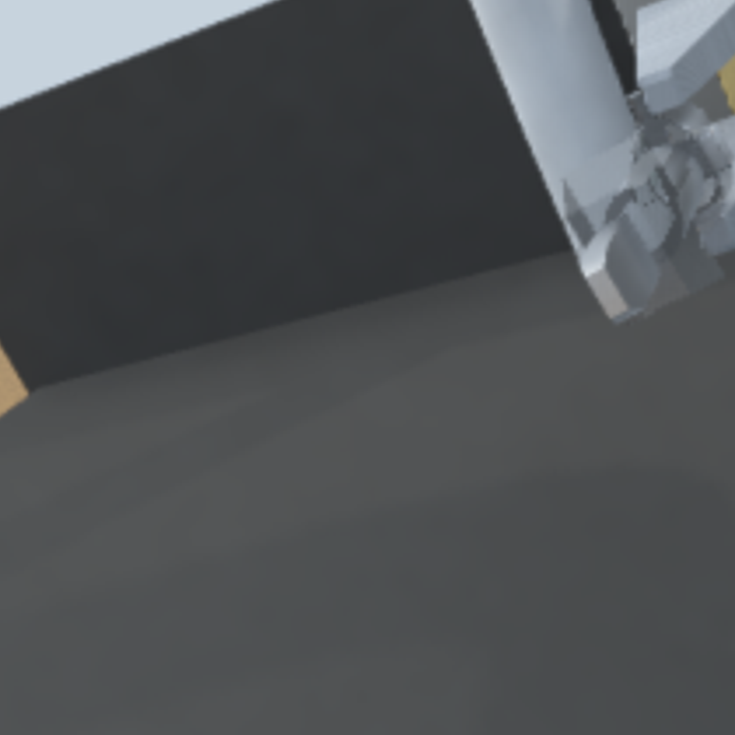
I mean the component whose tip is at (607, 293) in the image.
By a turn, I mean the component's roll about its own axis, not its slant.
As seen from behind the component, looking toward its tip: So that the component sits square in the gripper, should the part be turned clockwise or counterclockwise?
counterclockwise
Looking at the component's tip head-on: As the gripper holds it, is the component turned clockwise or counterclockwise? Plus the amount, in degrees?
counterclockwise, 8.6°
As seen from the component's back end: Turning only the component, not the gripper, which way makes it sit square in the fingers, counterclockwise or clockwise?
counterclockwise
